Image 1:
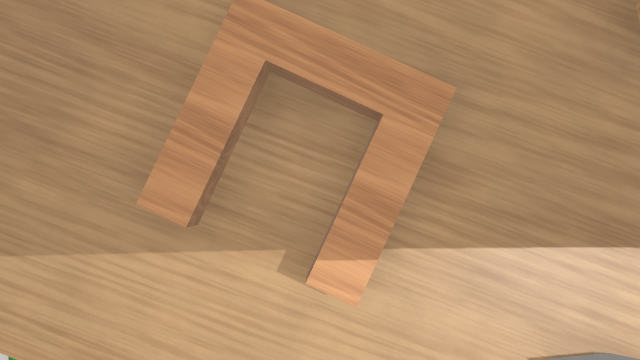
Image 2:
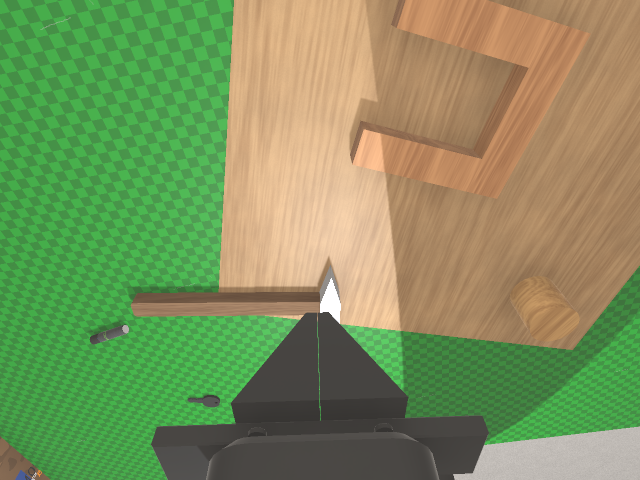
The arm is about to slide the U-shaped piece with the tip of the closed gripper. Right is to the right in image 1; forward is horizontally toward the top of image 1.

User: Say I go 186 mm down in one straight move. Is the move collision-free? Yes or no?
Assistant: Yes
